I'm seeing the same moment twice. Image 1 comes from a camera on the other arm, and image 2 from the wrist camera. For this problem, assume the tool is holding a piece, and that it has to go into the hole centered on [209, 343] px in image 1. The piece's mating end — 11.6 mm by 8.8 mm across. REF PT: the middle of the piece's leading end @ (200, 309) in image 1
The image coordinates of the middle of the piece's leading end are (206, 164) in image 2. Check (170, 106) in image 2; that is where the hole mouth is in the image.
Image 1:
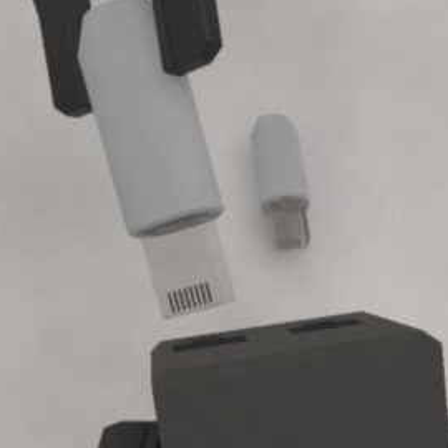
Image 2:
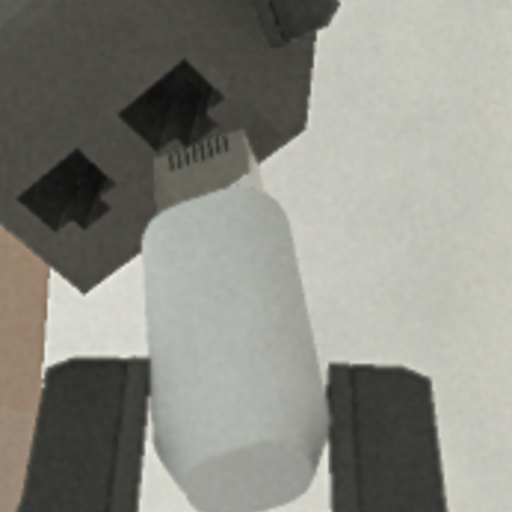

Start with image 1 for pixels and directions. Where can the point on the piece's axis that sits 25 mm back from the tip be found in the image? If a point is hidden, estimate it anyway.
(161, 168)
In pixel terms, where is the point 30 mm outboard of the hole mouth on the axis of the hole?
(182, 156)
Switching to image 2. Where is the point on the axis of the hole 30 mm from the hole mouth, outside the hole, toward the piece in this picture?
(130, 246)
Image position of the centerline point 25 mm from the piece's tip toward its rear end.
(224, 293)
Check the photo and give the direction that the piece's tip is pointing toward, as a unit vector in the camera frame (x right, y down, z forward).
[-0.11, -0.63, 0.76]
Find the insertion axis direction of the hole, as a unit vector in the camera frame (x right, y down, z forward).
[0.08, -0.60, 0.79]
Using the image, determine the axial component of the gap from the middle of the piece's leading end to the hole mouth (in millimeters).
5.0
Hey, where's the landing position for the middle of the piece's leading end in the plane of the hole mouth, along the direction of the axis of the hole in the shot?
(211, 143)
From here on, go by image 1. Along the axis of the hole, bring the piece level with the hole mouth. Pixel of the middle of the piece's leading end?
(204, 338)
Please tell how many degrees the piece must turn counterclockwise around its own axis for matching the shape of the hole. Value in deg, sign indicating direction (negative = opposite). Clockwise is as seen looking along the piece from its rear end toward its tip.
+24
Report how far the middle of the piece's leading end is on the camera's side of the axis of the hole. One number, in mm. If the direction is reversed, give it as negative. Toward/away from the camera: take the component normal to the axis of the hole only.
-7.0
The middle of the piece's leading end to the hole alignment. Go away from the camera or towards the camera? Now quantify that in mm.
7.0 mm towards
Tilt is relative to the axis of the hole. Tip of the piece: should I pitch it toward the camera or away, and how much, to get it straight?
Away, 9°
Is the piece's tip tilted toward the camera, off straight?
Yes.
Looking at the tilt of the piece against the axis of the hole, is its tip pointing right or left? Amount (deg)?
7 deg right
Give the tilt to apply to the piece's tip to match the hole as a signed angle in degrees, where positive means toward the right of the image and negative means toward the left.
-7°
